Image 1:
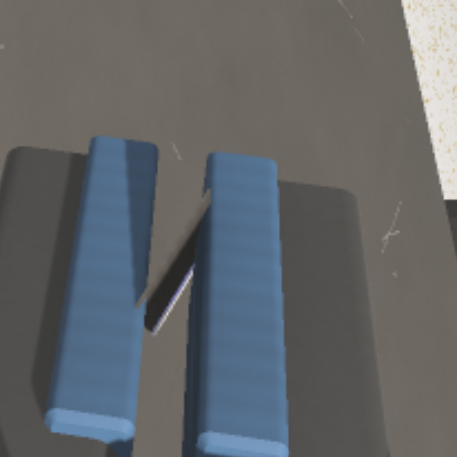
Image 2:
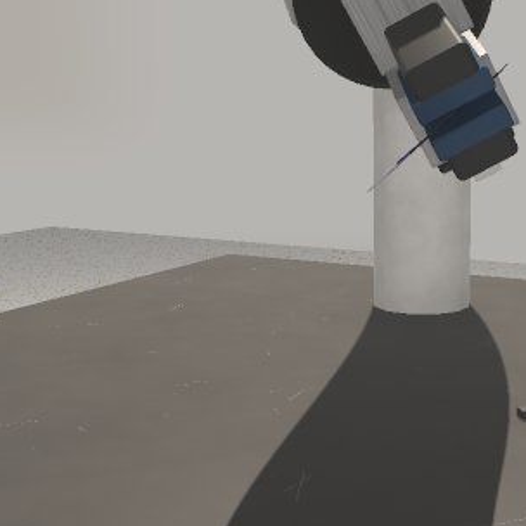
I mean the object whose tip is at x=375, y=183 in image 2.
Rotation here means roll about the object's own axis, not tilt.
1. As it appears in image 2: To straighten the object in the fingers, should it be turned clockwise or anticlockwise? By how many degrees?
Clockwise, 29 degrees
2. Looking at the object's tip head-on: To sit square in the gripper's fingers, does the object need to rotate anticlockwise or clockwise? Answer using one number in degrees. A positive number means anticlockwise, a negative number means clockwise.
-29
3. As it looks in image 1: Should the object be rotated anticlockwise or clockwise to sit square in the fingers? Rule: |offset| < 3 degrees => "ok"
Anticlockwise
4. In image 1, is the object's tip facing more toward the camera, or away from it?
Away
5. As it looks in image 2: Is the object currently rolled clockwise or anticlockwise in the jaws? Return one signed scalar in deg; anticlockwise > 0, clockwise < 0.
29
